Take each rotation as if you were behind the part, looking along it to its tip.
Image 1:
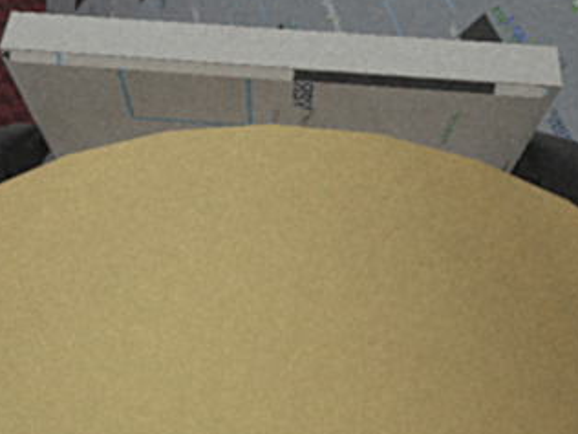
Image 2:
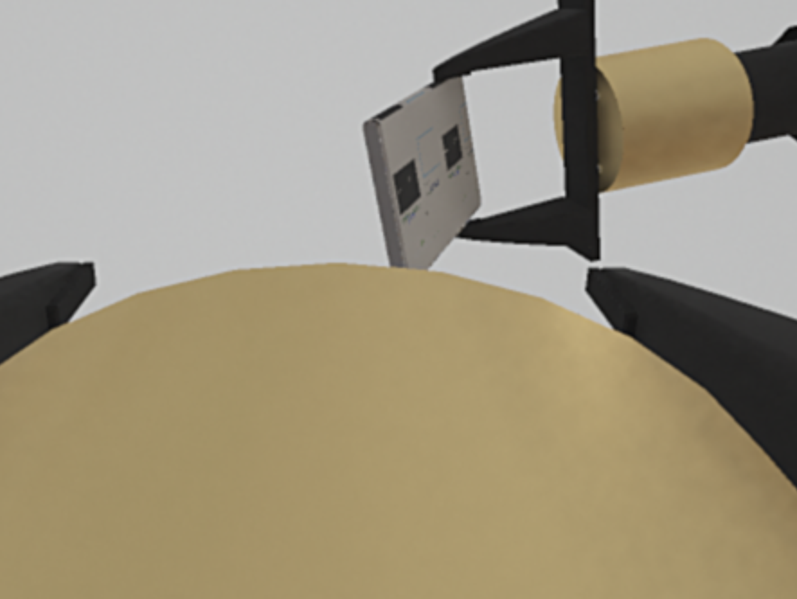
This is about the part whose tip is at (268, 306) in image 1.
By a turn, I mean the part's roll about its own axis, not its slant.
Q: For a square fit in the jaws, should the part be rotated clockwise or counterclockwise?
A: counterclockwise

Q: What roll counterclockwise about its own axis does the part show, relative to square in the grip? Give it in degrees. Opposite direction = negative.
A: -4
